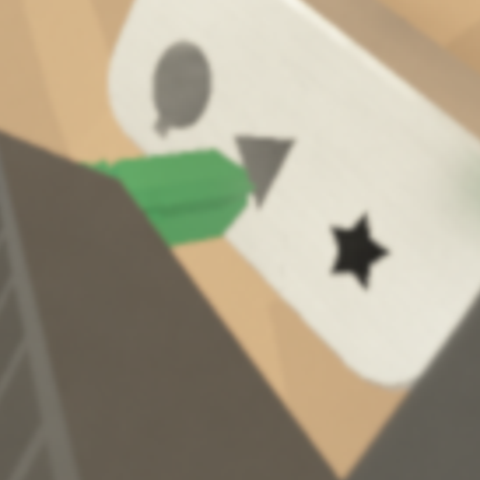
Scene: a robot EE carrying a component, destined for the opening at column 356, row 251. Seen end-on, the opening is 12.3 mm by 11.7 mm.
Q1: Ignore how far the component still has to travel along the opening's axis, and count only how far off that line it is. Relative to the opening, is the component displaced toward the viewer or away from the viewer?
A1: Toward the viewer
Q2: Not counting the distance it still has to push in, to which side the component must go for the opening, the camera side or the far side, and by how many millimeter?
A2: To the far side, 1.5 mm.
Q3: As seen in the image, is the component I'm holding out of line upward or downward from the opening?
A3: upward
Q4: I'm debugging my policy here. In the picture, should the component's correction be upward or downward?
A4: Downward
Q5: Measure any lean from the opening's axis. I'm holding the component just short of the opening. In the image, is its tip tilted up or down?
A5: Up
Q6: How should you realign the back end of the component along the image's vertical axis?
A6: Tilt it up
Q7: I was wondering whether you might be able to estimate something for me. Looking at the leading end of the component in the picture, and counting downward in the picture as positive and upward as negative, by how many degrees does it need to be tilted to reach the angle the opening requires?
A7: +6°
